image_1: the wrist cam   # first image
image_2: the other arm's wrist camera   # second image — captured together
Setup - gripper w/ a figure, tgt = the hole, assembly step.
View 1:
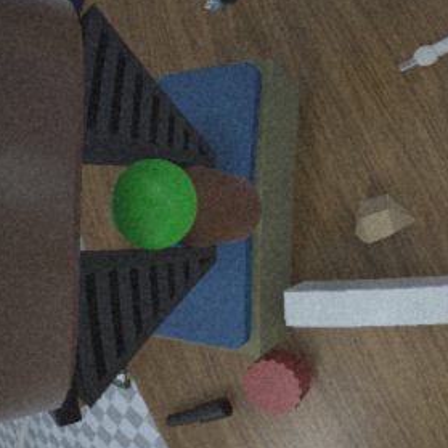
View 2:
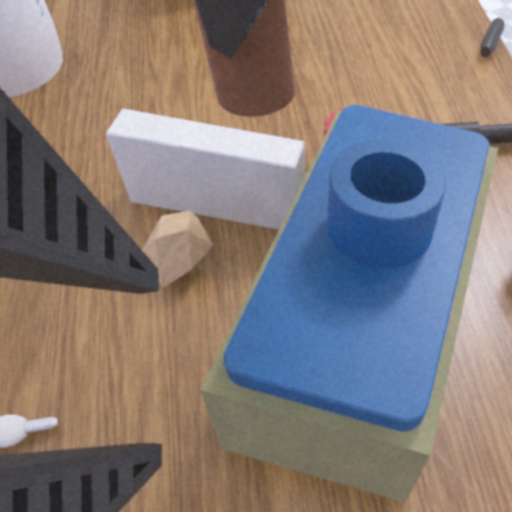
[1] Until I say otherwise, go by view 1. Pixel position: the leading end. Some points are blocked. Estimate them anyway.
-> (231, 208)
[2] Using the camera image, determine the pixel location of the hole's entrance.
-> (162, 203)
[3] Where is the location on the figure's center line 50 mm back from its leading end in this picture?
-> (139, 203)
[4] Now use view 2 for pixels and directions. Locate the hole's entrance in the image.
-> (388, 176)
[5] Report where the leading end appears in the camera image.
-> (256, 95)
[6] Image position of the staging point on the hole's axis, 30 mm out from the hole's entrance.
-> (404, 67)
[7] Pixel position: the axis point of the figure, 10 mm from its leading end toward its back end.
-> (249, 55)
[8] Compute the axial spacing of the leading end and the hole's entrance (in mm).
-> 13 mm
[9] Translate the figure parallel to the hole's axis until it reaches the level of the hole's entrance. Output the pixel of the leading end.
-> (260, 140)
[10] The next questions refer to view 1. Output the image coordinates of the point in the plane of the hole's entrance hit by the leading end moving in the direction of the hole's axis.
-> (249, 210)
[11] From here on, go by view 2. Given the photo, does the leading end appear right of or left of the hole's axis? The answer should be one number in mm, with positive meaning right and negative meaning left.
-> -36
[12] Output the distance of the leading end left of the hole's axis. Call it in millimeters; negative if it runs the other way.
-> 36
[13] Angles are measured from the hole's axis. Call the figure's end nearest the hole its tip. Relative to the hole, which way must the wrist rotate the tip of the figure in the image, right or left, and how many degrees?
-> Left, 6 degrees
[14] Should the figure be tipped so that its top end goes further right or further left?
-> right
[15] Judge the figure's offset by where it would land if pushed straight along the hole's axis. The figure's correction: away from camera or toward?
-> Toward the camera.
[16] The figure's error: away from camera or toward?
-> Away from the camera.
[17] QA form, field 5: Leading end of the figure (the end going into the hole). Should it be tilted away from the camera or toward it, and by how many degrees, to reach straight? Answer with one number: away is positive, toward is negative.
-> 3°
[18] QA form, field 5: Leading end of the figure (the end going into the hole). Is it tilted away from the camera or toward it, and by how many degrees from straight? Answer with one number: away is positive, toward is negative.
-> -3°
